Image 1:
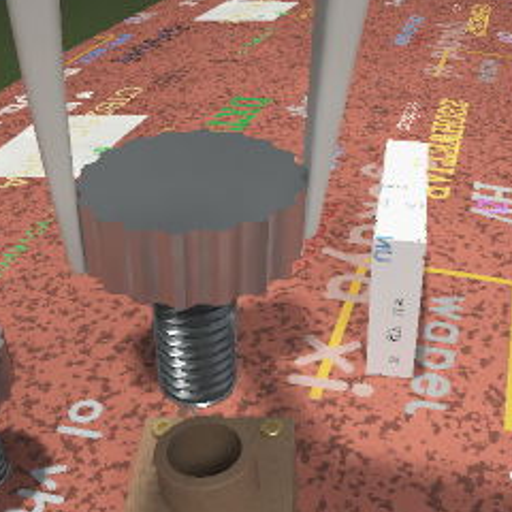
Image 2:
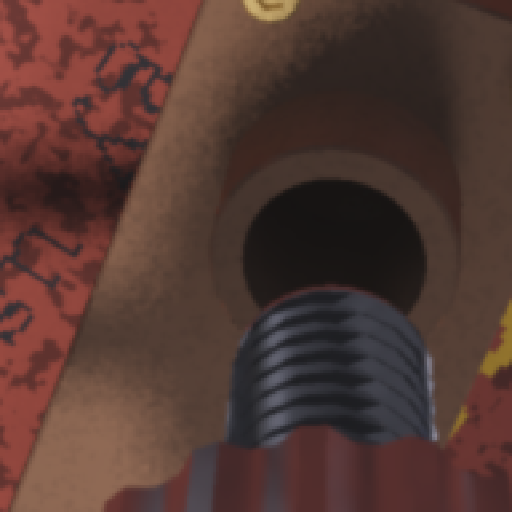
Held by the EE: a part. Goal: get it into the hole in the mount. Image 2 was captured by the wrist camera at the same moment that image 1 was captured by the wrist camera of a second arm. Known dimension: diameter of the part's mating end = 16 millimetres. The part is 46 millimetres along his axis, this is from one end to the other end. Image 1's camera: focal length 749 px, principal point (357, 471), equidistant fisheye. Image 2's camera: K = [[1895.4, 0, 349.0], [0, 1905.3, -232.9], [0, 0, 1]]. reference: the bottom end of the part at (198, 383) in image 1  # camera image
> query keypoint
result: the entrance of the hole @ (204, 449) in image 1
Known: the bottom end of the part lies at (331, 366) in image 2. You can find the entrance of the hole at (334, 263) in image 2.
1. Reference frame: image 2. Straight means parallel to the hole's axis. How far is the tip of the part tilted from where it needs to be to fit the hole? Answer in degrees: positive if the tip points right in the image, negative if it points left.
-4°
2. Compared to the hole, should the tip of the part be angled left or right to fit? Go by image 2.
Right.
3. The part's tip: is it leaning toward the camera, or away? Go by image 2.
toward
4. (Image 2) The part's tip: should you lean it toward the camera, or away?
away
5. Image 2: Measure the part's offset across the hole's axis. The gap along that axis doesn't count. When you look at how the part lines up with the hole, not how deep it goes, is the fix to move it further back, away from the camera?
Yes
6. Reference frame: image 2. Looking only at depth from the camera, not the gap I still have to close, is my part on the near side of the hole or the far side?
It's on the near side.
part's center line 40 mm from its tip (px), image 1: (191, 206)
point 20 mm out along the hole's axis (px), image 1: (193, 377)
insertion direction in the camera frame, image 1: [-0.03, 0.68, 0.73]
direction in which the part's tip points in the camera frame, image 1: [-0.11, 0.65, 0.75]
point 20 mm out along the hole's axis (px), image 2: (317, 392)
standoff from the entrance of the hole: 17.7 mm
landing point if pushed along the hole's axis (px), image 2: (344, 255)
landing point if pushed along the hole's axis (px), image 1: (207, 445)
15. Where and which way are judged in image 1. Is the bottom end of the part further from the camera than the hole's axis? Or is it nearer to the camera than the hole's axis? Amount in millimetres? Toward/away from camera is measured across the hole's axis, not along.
further, 0.9 mm
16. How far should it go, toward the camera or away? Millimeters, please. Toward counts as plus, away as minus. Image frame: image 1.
+0.9 mm
